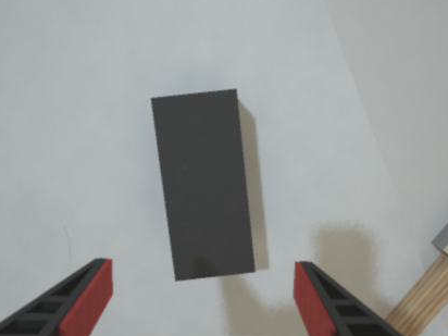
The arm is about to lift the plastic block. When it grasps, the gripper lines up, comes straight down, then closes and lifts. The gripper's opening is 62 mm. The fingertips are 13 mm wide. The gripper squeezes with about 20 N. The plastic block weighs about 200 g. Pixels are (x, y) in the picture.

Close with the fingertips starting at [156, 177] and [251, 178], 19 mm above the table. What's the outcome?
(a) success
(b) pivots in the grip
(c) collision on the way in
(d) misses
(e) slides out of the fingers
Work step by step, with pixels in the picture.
Way in: clear.
The fingers overlap it by 23 mm from their tips.
Width at the pads: 49 mm
Once gripped, the pads press on it about 5° from head-on.
Weight: about 200 g
Center of mass: [206, 180], 1 mm horizontally from the middle of where it's gripped
The pads can hold that.
Answer: a
